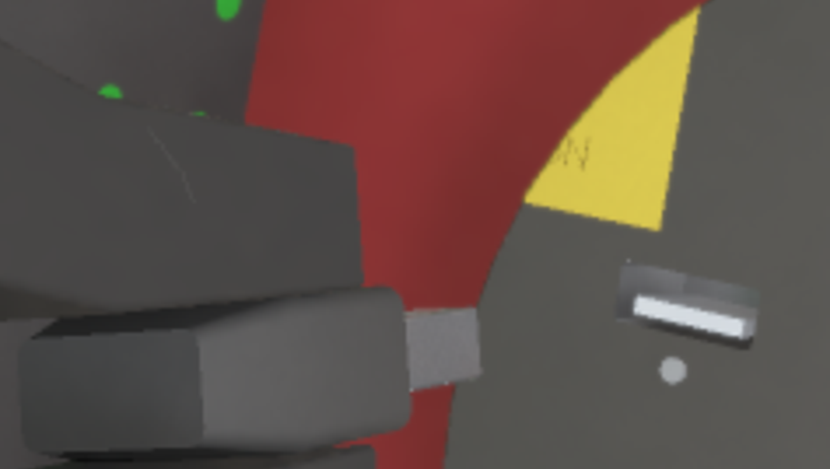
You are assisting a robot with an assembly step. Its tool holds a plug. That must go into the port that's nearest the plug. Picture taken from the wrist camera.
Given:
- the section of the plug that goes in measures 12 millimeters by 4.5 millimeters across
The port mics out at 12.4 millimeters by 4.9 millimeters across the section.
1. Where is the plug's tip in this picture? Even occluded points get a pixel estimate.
[397, 346]

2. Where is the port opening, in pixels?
[685, 305]

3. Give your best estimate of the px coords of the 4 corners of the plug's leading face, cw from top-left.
[314, 317], [478, 306], [483, 377], [319, 386]

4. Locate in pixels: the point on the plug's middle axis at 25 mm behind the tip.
[157, 384]

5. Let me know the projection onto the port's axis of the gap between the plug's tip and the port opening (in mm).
36 mm

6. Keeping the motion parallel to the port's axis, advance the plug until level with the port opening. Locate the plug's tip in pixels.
[649, 334]

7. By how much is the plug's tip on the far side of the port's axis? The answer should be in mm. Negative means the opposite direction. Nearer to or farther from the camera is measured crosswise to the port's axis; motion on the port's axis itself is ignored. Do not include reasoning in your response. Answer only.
3

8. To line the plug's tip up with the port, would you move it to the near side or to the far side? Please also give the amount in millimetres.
near side, 3 mm

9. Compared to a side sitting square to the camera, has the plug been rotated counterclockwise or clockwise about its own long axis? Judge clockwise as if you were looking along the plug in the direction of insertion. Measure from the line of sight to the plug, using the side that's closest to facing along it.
clockwise

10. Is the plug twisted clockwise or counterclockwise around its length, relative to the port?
counterclockwise

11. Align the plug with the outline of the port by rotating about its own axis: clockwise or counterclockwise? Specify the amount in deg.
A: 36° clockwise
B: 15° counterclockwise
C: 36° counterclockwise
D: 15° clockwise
D

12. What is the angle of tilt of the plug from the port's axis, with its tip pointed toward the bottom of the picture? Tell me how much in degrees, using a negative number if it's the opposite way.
-3

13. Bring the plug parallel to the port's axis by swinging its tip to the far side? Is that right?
no

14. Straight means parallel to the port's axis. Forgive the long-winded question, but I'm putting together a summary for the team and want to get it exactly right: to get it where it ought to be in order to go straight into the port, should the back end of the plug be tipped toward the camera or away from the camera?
Away
